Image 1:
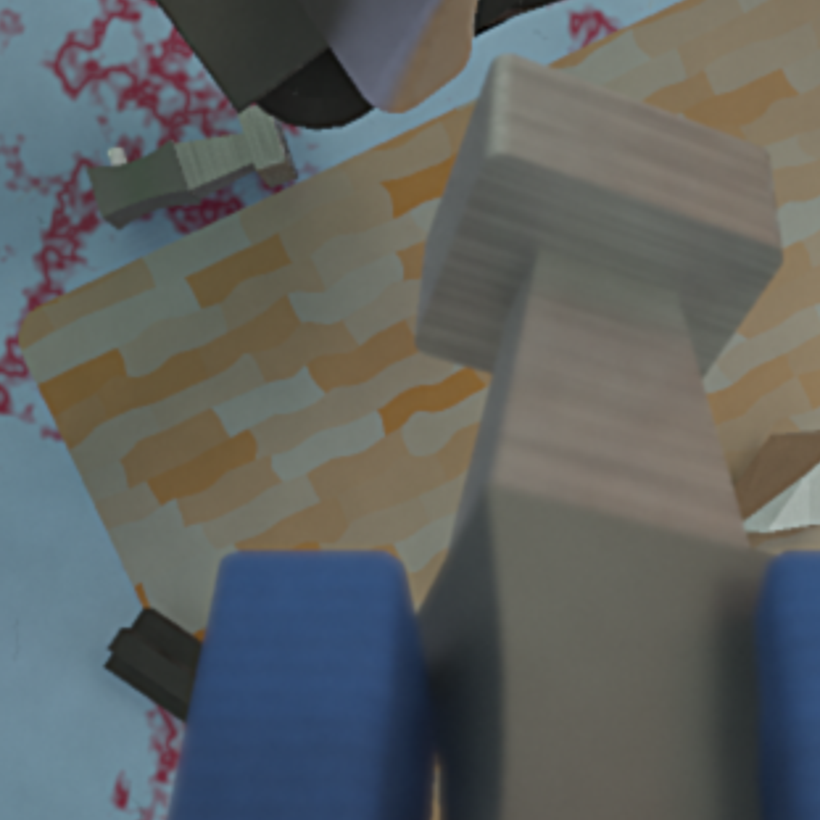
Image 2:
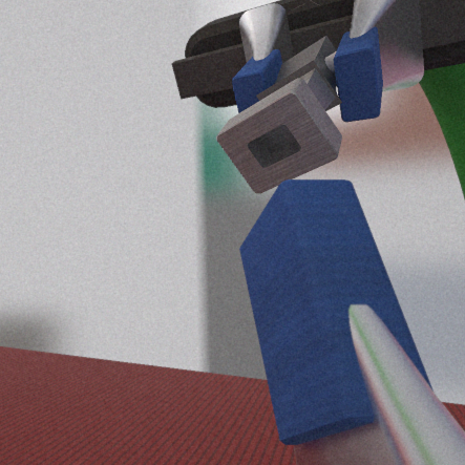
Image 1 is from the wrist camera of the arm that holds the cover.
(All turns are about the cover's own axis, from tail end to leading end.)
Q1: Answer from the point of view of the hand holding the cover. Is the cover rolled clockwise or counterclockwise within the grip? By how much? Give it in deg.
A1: Clockwise, 22 degrees
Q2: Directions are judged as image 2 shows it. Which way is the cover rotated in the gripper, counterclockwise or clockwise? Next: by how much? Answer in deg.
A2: Counterclockwise, 22 degrees
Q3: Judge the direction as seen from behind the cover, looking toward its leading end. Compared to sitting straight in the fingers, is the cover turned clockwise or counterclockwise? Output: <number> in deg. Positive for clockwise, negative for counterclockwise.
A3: 22
